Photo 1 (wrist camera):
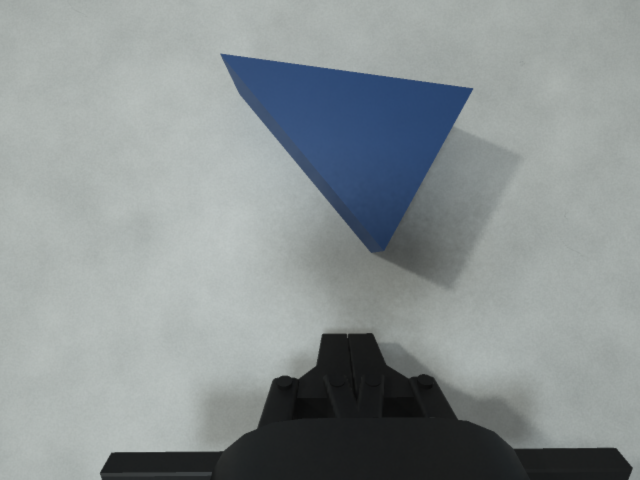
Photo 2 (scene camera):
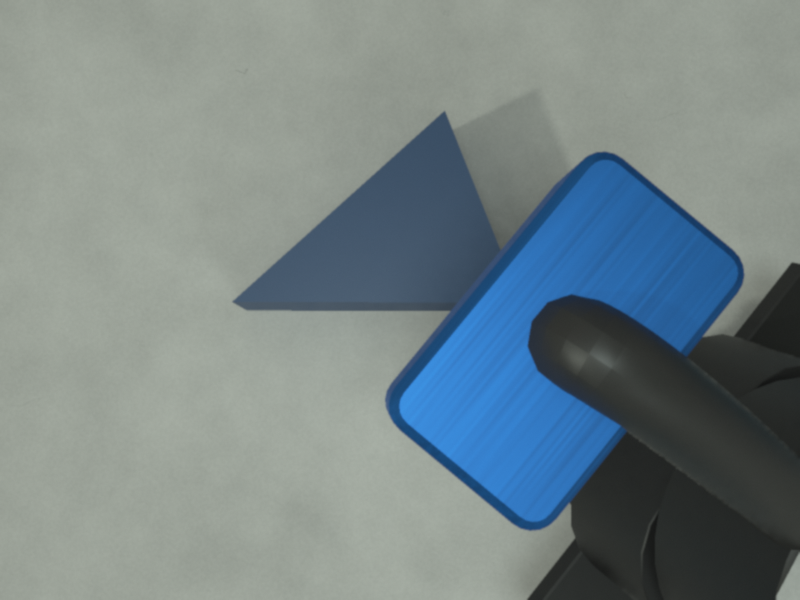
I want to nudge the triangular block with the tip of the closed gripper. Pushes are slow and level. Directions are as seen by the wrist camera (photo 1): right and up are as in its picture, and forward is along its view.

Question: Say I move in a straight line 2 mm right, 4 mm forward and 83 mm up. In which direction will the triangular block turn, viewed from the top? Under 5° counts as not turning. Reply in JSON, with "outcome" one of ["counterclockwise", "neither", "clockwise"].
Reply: {"outcome": "counterclockwise"}
